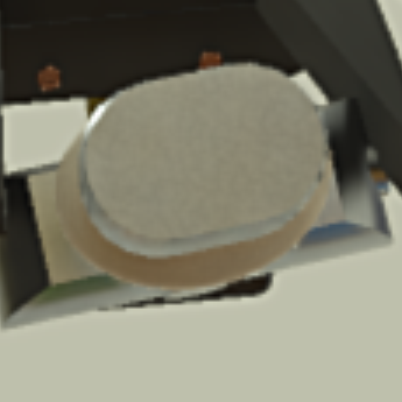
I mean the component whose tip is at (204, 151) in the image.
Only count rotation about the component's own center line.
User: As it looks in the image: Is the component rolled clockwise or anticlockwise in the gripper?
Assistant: anticlockwise

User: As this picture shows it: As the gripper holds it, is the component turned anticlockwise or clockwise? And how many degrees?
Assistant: anticlockwise, 7°

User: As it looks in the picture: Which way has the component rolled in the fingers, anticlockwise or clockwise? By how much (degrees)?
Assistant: anticlockwise, 7°
